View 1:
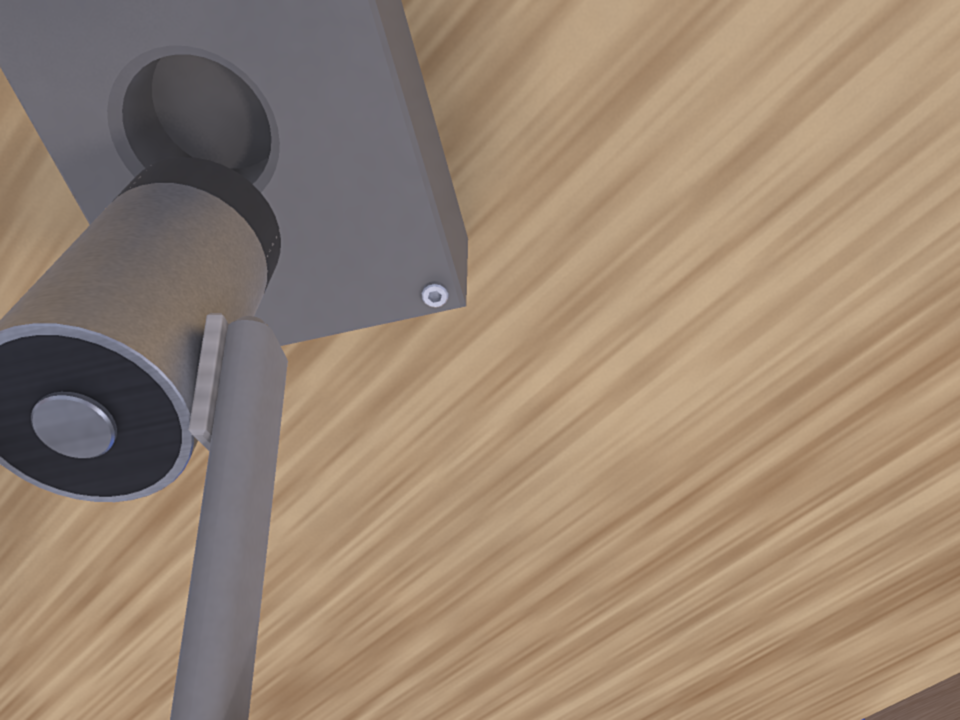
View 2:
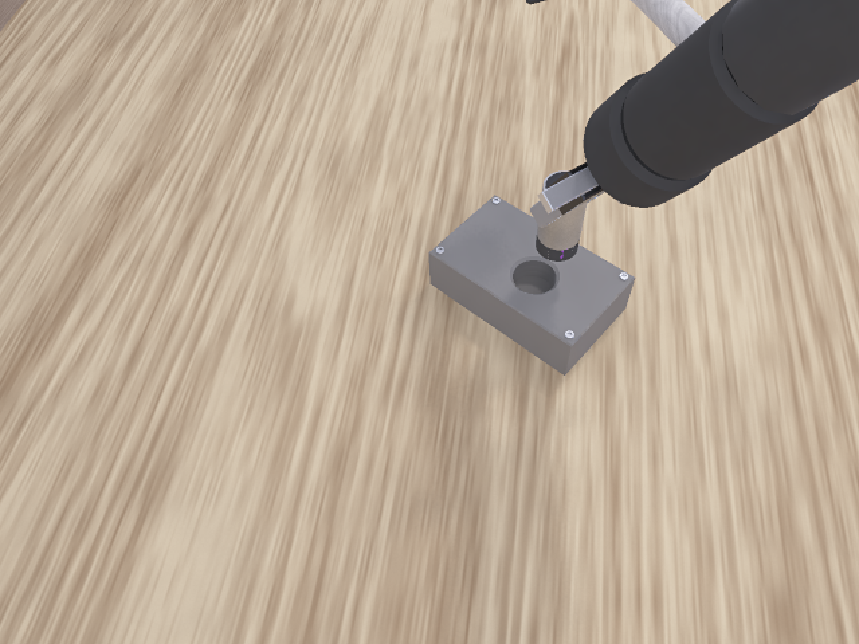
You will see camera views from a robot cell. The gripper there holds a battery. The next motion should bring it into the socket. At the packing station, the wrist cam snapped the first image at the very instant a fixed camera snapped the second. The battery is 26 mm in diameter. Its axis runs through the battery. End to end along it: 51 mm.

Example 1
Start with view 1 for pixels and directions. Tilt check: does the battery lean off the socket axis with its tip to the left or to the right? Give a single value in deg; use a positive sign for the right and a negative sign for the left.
0
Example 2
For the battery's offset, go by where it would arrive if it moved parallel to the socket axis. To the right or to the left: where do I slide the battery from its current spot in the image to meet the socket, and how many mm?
To the left, 8.6 mm
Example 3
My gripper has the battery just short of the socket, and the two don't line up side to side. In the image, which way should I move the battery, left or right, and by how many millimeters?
Left, 8.6 mm
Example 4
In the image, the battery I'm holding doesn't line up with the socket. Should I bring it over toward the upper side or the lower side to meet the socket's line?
upper
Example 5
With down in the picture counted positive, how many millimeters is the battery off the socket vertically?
6.7 mm
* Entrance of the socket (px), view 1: [194, 133]
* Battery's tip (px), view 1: [202, 232]
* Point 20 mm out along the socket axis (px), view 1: [160, 172]
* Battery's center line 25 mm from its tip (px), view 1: [151, 309]
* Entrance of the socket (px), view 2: [534, 275]
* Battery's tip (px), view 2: [556, 245]
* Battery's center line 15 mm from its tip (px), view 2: [559, 229]
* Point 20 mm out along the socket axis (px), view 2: [537, 255]
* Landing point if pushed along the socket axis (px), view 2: [551, 275]
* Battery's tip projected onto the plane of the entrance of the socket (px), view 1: [245, 167]
